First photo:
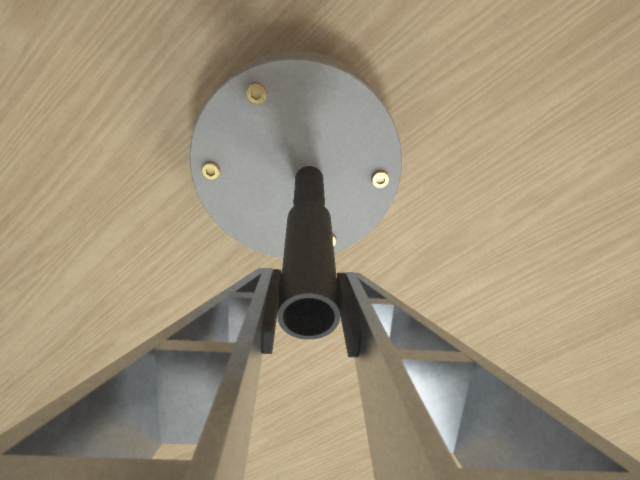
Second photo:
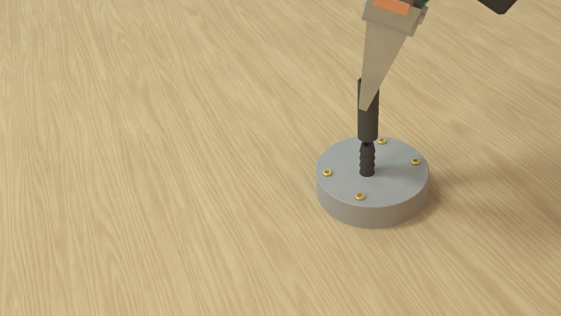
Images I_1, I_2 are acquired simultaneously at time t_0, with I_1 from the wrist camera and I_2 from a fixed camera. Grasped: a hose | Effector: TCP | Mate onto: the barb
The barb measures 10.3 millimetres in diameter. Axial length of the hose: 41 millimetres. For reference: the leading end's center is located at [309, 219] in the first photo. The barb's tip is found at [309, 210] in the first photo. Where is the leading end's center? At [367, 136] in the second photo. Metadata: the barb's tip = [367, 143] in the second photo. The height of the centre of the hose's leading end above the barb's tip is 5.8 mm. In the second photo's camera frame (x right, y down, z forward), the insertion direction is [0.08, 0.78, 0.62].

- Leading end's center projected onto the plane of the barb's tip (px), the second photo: [367, 143]
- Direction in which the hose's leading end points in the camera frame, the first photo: [-0.01, -0.54, 0.84]
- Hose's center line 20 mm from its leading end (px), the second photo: [368, 110]
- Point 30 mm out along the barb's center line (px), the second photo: [368, 104]
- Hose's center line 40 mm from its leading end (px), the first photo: [308, 315]
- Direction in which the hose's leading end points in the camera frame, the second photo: [0.08, 0.78, 0.62]
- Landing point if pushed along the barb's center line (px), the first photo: [309, 210]
